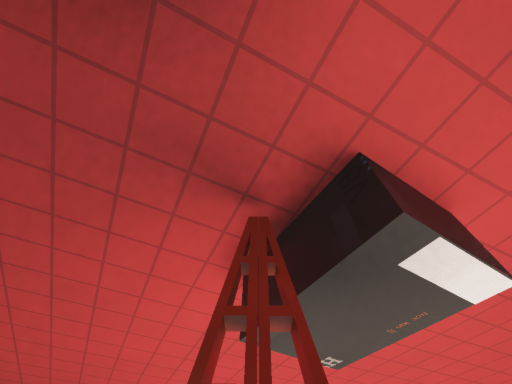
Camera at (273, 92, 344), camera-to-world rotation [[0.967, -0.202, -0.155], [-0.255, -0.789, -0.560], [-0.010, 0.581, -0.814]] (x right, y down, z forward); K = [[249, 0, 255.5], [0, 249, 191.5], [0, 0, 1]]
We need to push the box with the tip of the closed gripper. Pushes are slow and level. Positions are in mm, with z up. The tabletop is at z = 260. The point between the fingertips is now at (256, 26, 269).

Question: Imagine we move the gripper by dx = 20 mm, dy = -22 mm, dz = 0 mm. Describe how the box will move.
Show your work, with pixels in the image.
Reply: The push goes from (258, 220) to (315, 248).
In the image, it goes mostly right.
The center of mass is at (347, 276). Projected to the push's height, it's at (341, 261).
The push's line passes through the center of mass.
Pushing right, through the center of mass, slides it with almost no turn.
Answer: It slides along with almost no turn.

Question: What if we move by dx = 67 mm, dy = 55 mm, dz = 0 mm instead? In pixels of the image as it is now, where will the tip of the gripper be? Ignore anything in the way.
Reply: (473, 3)

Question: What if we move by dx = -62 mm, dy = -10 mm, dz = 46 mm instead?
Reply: (76, 379)
